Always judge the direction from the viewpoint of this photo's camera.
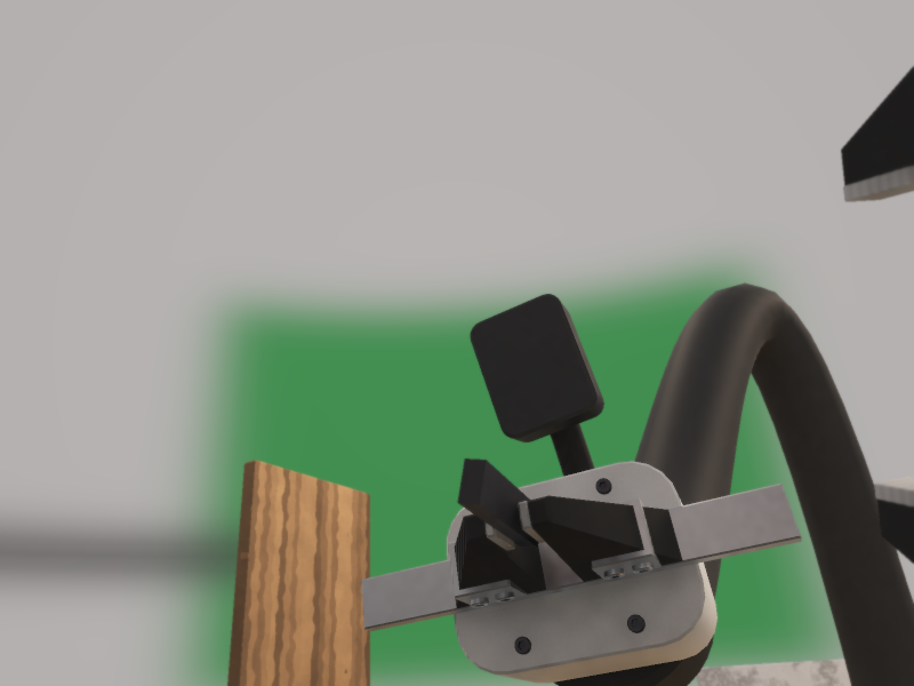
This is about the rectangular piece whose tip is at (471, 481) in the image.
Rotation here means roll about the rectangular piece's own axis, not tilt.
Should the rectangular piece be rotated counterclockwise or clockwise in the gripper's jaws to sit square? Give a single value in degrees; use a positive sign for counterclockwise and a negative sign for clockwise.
18
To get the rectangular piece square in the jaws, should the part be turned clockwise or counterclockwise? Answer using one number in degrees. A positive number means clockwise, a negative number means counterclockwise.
-18
